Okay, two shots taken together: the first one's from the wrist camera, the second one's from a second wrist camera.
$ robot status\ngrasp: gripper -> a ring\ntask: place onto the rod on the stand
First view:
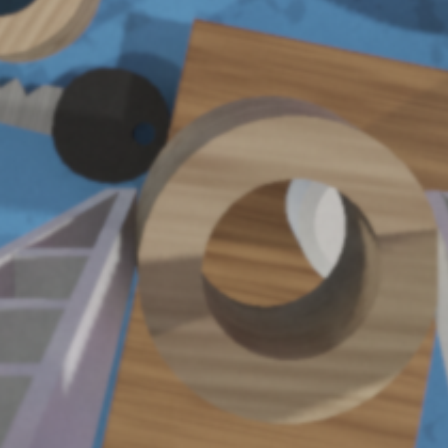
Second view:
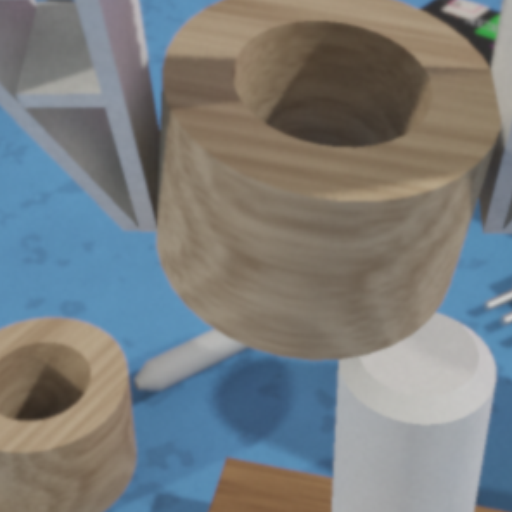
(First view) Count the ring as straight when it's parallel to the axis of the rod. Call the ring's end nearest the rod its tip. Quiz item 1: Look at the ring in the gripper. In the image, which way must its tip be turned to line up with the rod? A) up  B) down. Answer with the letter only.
B
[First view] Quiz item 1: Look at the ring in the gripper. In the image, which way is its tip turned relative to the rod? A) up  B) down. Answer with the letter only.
A
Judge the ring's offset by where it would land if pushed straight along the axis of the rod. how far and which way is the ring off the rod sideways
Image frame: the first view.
13 mm left
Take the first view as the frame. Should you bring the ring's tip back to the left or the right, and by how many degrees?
The right, 6°
